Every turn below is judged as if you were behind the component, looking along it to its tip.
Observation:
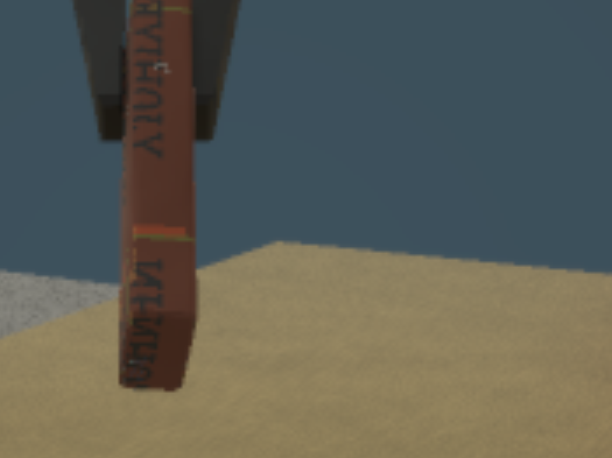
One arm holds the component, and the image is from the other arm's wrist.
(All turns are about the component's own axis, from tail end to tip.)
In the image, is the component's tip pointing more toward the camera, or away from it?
toward
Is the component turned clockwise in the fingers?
no
